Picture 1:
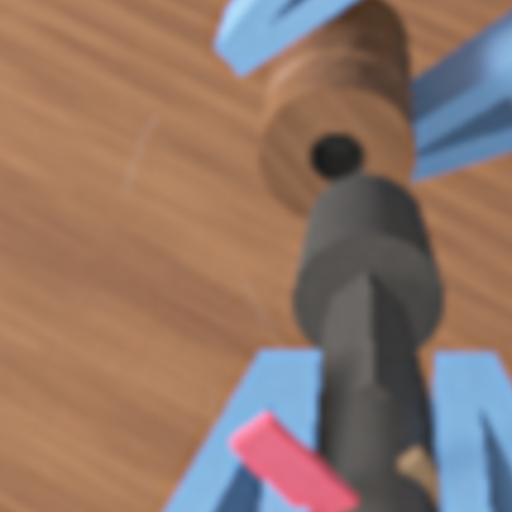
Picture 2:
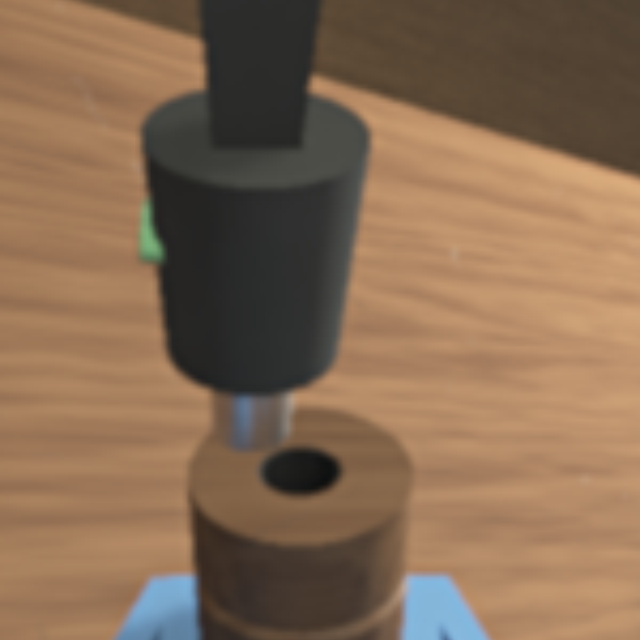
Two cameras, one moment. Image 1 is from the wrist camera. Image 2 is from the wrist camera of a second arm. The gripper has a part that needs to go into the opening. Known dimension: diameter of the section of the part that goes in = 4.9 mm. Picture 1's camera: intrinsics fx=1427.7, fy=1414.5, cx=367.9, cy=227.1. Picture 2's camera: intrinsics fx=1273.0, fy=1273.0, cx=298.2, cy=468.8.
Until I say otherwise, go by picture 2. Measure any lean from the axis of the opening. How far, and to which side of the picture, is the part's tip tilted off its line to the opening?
2.3° to the left
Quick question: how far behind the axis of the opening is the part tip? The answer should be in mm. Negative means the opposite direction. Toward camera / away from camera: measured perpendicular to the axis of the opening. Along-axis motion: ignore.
-0.8
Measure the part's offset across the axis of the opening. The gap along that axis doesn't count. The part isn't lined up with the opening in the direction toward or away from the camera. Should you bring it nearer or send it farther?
Farther
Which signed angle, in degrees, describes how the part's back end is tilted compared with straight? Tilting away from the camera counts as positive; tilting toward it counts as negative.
-3.2°
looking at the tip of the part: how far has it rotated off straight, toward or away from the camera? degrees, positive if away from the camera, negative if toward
+3.2°
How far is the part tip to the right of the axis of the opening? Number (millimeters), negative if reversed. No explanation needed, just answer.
-3.0
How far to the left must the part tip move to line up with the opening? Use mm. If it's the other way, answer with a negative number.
-3.0
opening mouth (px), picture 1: x=337, y=158
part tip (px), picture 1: x=365, y=196
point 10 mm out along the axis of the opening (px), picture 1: x=335, y=212
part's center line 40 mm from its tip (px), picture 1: x=374, y=462
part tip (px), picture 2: x=250, y=429
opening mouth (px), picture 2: x=300, y=470
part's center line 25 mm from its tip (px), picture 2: x=258, y=19
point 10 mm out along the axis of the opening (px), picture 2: x=300, y=333
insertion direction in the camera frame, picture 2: [0.00, 0.80, 0.60]
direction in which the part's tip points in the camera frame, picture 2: [-0.04, 0.76, 0.65]
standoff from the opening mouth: 3.8 mm
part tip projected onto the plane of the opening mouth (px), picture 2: x=251, y=478
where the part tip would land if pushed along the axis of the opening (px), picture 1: x=365, y=176
